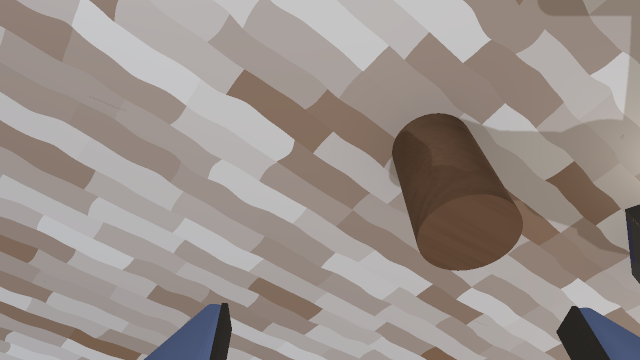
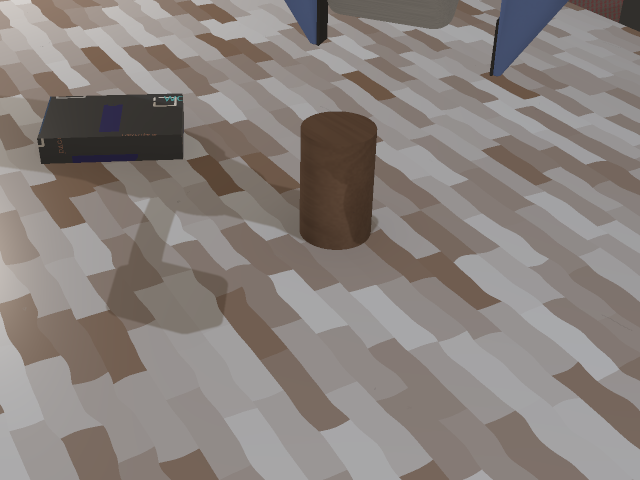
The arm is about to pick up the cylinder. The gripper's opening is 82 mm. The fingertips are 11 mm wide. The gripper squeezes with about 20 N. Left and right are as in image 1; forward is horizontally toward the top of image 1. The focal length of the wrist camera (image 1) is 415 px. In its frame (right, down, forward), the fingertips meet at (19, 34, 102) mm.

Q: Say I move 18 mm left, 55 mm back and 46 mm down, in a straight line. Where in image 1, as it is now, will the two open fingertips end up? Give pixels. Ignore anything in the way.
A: (221, 303) and (420, 305)

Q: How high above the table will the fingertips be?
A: 74 mm

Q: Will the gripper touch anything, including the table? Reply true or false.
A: false
